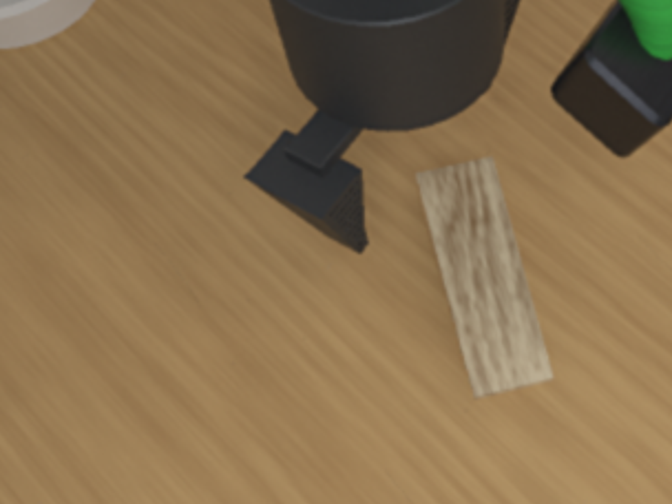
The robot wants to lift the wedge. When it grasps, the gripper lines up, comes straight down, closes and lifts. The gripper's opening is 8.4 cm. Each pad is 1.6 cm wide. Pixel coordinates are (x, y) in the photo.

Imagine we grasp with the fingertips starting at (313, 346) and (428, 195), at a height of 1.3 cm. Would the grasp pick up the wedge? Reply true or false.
false
